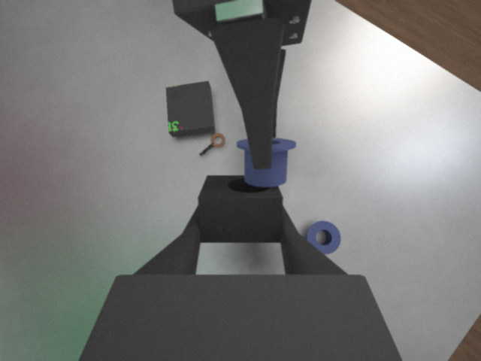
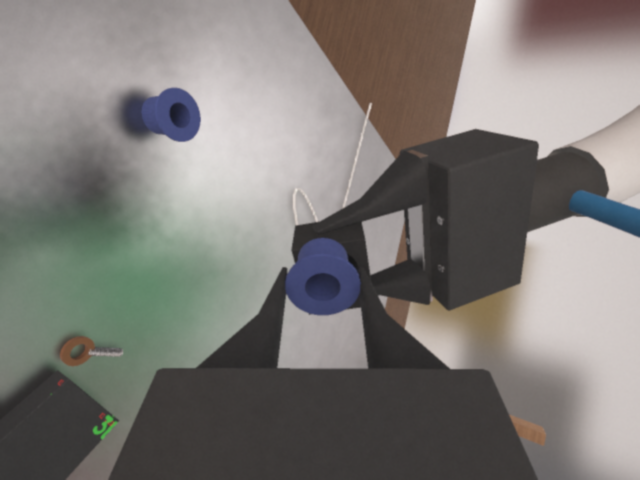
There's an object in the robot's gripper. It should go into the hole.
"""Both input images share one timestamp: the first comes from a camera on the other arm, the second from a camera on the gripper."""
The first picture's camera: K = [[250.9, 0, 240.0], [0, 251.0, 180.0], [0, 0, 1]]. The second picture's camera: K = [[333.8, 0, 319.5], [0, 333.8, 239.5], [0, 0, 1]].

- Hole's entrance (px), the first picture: [249, 184]
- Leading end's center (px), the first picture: [265, 179]
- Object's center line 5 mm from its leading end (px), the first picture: [265, 172]
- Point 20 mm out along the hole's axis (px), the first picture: [249, 153]
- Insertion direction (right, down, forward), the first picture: [0.00, 0.95, 0.32]
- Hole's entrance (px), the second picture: [334, 271]
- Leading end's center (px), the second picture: [322, 259]
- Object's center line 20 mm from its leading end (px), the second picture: [322, 282]
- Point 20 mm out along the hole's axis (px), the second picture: [335, 294]
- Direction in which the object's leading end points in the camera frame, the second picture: [0.01, -0.51, 0.86]
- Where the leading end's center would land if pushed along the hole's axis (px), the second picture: [322, 257]
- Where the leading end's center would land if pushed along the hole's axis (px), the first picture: [265, 182]
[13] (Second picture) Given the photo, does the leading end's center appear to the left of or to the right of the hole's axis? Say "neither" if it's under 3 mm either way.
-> Left
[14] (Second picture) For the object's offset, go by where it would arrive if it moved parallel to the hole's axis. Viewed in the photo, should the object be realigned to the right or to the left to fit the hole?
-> Right
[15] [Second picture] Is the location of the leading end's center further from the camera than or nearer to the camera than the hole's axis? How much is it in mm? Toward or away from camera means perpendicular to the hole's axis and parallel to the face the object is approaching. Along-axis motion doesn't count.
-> Nearer, 9.6 mm
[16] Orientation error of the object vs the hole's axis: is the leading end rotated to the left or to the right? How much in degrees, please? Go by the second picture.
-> 0 degrees
